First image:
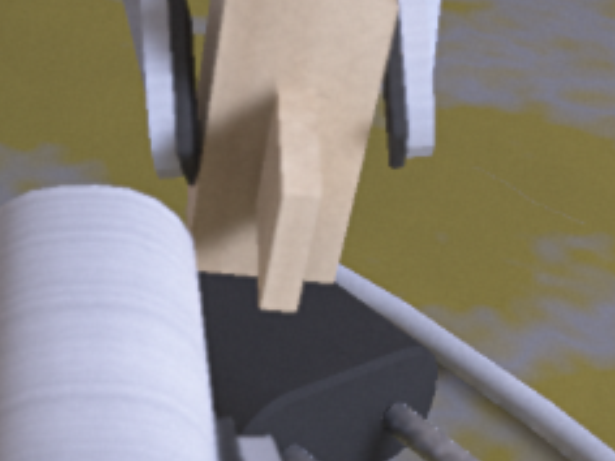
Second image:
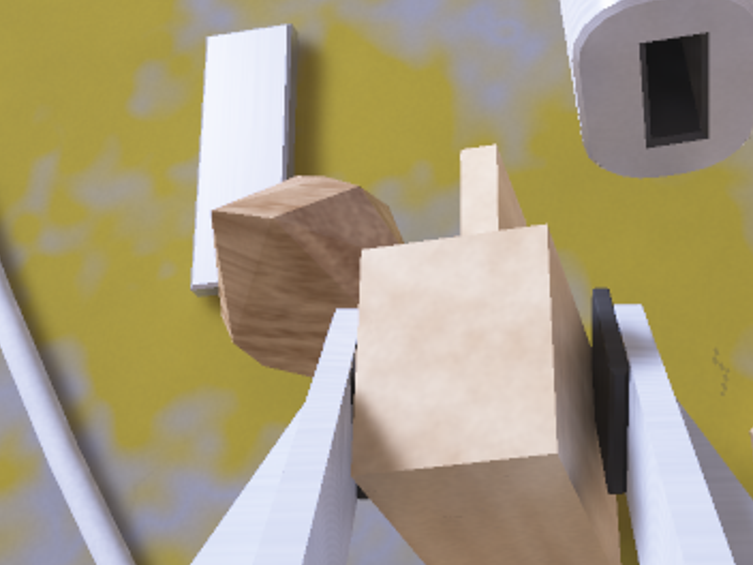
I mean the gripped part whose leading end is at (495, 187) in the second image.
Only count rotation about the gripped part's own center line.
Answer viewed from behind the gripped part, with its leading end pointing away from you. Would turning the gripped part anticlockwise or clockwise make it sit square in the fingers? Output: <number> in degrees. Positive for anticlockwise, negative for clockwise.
-13

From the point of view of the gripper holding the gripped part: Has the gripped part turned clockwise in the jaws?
No
